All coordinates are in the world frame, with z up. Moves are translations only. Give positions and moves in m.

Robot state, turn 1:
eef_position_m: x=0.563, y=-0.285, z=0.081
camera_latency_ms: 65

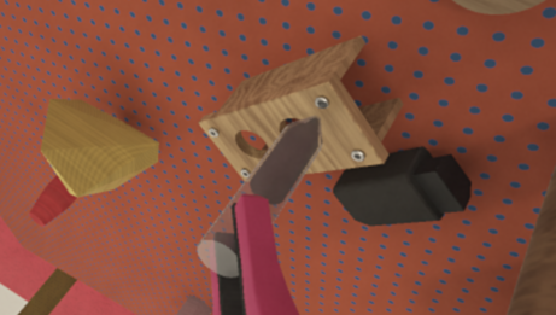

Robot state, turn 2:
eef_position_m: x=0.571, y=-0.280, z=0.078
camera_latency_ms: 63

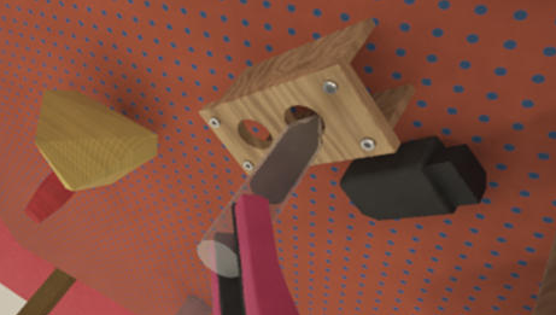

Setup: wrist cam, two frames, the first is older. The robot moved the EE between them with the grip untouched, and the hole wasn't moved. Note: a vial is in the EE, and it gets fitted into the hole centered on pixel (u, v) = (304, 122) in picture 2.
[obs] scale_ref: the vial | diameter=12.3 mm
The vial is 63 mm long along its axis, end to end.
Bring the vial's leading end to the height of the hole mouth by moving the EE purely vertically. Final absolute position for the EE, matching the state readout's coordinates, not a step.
x=0.571, y=-0.280, z=0.078

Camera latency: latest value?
63 ms

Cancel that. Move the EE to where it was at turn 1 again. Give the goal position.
x=0.563, y=-0.285, z=0.081
